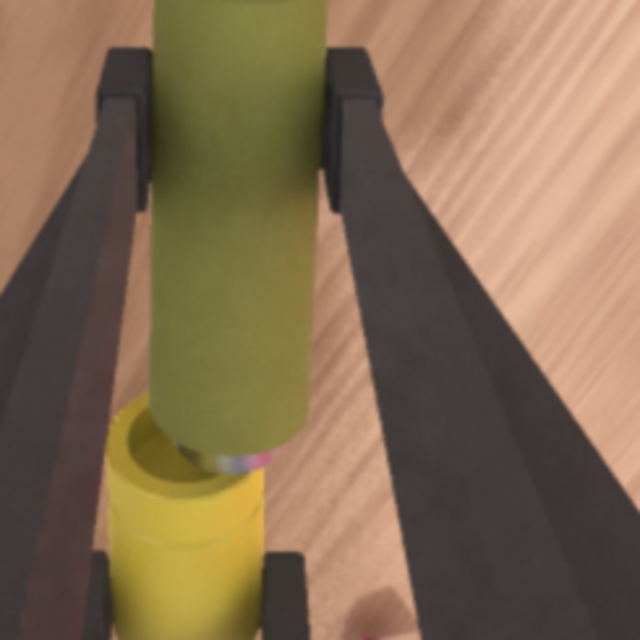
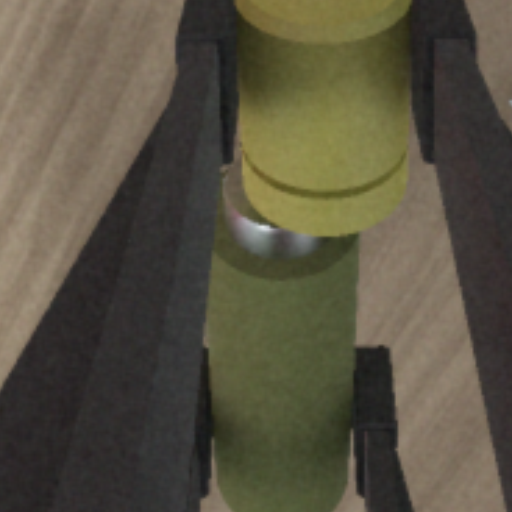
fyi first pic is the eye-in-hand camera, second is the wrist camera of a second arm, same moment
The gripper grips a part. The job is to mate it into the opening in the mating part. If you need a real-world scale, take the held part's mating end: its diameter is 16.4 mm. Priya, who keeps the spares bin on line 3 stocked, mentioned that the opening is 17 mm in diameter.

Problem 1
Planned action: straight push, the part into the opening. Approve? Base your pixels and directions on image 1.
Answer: No. Tilt the part's tail end 4 degrees towards the camera, pivoting on its tip. Move the part 0.62 cm left and 0.06 cm away from the camera. Then slide it straight in.
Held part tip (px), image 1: [228, 436]
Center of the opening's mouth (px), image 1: [185, 437]
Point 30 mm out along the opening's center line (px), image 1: [183, 256]
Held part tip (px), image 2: [280, 183]
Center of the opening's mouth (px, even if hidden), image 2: [324, 176]
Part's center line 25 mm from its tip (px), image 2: [281, 300]
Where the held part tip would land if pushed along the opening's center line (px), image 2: [280, 179]
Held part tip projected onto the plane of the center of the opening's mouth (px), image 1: [227, 440]
